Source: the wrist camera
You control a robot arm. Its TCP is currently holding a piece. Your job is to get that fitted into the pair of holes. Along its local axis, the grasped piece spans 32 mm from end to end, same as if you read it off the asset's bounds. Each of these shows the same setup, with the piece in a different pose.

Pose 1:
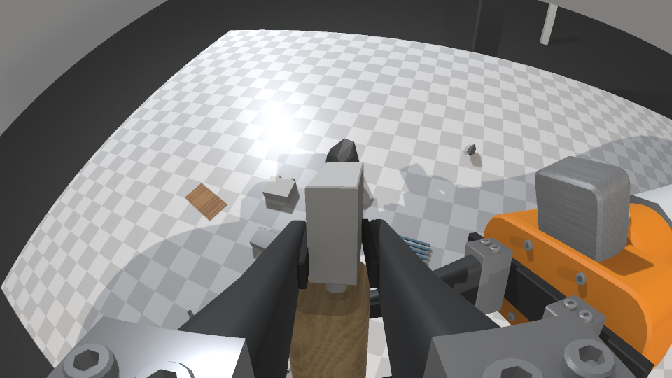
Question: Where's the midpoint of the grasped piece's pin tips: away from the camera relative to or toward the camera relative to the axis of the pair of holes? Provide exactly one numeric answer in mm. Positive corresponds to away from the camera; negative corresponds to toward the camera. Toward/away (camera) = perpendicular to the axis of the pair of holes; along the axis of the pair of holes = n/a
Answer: 0.4
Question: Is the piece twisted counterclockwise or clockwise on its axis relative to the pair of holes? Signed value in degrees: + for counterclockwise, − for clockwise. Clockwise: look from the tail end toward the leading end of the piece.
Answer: 0.0
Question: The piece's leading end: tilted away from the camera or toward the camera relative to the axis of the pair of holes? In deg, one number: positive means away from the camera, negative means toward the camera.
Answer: 0.0
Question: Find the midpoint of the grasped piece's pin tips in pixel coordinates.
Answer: (340, 273)
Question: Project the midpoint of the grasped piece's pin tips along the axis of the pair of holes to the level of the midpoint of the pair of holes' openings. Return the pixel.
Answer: (340, 277)

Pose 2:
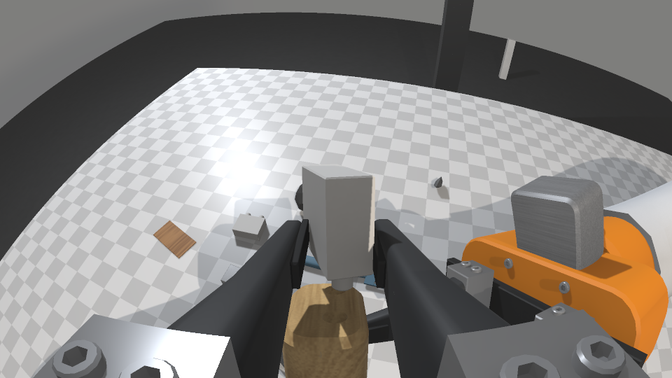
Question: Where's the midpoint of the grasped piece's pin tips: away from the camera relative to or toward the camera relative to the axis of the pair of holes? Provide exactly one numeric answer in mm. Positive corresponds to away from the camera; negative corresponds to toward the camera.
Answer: 2.6
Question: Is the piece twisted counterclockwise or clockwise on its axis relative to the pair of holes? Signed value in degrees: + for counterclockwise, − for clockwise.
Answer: 15.6
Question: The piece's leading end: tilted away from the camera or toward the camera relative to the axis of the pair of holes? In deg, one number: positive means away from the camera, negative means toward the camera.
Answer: 2.2
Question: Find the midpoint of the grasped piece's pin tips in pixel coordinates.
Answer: (334, 274)
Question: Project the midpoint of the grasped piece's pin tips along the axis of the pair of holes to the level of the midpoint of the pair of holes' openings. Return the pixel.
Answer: (334, 298)
